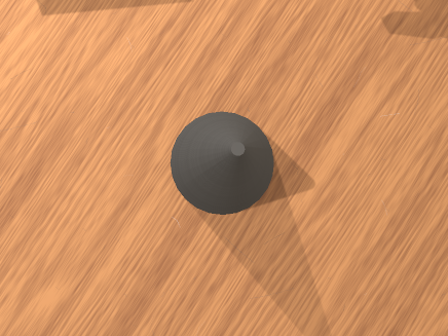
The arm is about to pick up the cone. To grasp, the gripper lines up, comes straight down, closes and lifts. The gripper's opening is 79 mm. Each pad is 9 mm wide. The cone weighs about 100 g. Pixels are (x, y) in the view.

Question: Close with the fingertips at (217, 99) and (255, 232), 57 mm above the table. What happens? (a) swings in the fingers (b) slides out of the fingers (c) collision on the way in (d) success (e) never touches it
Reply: d
